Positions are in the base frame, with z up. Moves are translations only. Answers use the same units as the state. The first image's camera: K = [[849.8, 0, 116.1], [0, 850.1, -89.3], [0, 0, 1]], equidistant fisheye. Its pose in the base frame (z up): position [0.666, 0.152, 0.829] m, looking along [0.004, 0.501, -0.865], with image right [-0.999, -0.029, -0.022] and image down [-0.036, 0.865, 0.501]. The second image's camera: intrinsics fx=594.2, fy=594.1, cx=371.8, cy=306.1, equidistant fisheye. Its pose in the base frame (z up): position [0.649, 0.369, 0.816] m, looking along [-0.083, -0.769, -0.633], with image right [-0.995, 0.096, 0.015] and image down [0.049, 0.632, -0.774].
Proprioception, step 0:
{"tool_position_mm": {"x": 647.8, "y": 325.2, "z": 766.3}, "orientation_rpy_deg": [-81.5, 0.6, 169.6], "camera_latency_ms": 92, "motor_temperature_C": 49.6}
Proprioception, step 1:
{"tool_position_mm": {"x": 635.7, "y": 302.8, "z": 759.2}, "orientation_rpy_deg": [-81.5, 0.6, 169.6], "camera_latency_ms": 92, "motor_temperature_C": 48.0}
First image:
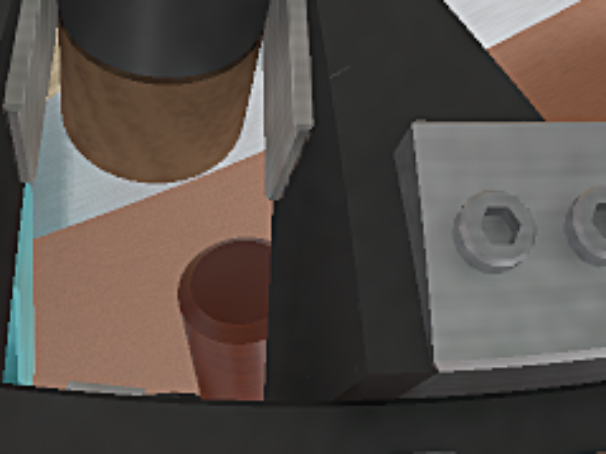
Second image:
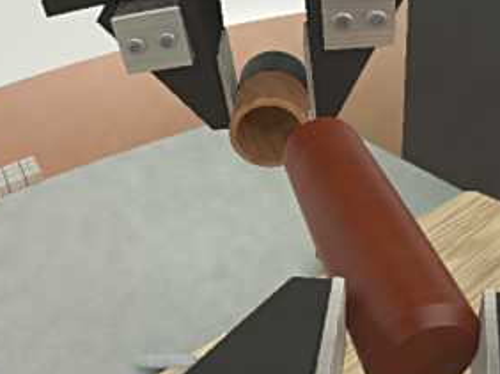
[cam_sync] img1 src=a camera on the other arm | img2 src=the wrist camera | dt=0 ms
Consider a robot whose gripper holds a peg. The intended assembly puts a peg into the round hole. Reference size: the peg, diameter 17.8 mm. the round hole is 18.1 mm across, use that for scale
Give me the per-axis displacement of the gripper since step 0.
{"x": -12.1, "y": -22.4, "z": -7.1}
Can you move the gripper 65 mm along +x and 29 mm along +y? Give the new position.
{"x": 700.7, "y": 331.8, "z": 759.2}
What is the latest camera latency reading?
92 ms
